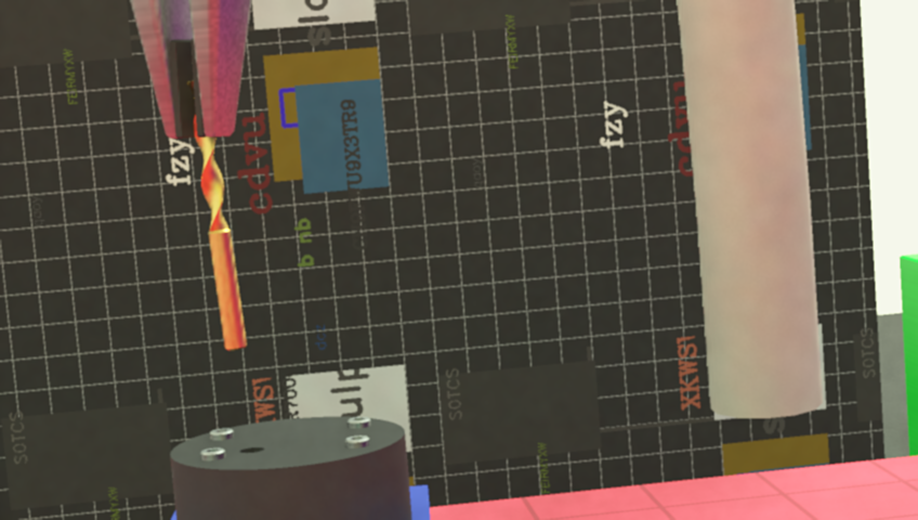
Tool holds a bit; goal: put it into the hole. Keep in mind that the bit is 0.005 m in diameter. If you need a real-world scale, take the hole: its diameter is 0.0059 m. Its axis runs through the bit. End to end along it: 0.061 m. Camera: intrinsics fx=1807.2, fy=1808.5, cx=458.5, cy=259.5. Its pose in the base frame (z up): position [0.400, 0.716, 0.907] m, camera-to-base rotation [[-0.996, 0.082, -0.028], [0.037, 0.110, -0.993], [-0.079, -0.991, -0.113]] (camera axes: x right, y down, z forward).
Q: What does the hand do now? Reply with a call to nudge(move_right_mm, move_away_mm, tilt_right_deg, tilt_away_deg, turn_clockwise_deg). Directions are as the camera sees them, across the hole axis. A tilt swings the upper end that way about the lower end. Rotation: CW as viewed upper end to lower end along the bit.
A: nudge(1.4, 4.7, 3, 2, 0)

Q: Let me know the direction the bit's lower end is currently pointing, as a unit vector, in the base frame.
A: [-0.04, -0.05, -1.00]

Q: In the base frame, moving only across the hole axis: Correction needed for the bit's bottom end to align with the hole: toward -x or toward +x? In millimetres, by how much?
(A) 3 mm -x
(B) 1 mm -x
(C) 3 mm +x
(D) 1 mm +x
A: B

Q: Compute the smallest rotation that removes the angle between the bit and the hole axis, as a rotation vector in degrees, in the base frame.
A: [3, -3, 0]

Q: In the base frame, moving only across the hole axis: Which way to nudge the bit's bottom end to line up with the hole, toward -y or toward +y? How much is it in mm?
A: 5 mm -y

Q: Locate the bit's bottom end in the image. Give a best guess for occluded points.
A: x=236, y=348

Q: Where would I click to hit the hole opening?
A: x=252, y=450

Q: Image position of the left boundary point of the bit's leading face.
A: x=227, y=349

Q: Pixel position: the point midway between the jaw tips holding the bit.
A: x=200, y=137

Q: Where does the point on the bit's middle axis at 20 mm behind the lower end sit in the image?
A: x=223, y=262

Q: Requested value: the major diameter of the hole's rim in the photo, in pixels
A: 25

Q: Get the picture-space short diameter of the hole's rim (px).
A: 5

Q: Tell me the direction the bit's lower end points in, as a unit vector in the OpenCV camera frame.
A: [0.12, 0.98, 0.16]

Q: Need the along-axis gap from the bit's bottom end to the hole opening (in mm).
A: 25

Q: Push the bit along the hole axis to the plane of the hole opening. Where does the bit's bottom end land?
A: x=246, y=455

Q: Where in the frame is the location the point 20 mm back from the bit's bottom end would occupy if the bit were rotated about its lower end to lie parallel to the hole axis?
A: x=228, y=261
